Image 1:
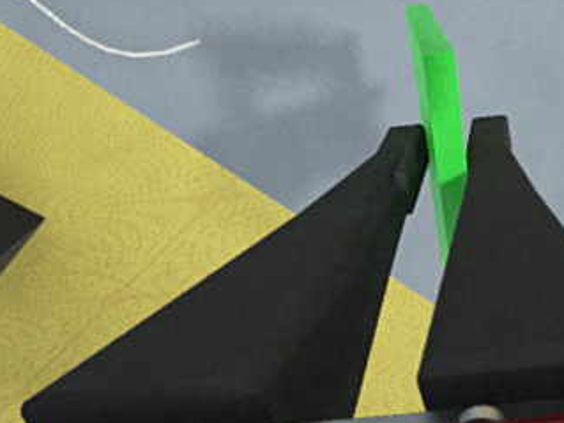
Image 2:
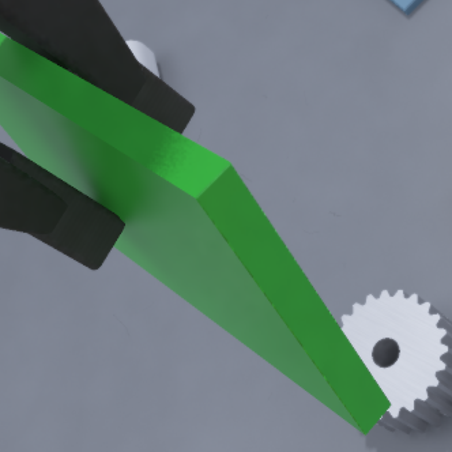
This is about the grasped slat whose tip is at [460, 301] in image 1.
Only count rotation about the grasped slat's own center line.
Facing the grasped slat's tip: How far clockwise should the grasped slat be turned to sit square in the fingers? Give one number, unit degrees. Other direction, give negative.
-15
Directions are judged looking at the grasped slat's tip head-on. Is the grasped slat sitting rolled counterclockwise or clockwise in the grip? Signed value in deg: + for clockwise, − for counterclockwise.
+15
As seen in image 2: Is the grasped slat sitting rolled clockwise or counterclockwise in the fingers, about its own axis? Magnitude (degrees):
clockwise, 15°
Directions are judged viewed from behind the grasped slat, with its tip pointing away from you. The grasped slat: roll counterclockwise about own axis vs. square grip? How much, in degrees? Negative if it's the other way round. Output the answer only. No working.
+15
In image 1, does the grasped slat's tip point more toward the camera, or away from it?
away
